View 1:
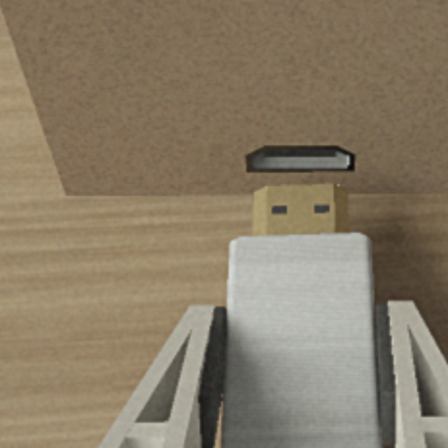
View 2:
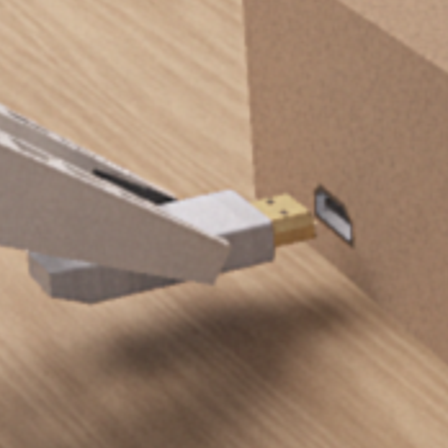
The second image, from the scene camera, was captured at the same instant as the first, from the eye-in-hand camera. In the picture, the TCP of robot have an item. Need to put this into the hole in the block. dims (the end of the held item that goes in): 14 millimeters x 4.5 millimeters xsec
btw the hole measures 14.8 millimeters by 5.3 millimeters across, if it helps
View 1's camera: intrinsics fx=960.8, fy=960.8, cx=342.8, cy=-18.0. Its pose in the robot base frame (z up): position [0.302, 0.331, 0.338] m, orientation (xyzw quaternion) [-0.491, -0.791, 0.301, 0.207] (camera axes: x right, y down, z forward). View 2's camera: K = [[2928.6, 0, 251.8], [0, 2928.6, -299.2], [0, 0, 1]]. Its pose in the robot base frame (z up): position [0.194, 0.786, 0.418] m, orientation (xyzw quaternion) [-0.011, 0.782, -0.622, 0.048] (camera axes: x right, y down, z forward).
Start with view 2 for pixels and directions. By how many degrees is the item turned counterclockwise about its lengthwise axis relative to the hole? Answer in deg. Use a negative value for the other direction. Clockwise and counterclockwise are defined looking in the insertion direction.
1.9
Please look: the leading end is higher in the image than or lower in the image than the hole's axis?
Higher
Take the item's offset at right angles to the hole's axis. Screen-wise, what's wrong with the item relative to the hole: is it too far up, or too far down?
It's too far up on the screen.
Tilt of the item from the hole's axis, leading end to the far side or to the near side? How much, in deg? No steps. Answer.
Far side, 0.3°
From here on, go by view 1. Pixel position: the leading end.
(300, 191)
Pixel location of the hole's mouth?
(300, 158)
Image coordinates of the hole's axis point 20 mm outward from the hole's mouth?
(300, 280)
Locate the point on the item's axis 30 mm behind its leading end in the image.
(301, 397)
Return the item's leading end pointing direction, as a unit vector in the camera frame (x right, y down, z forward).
[-0.03, -0.74, 0.68]
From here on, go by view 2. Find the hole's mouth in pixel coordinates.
(333, 213)
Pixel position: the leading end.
(299, 214)
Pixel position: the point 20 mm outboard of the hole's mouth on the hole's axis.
(230, 236)
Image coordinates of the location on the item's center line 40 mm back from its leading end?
(90, 262)
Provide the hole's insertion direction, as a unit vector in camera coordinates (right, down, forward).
[0.92, -0.14, 0.36]
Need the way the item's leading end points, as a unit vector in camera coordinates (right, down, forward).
[0.92, -0.15, 0.37]
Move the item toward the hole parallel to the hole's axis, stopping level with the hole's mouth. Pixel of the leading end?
(332, 206)
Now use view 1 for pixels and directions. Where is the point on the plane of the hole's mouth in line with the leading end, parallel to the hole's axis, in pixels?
(301, 154)
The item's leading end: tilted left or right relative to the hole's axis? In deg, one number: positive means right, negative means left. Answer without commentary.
-0.5
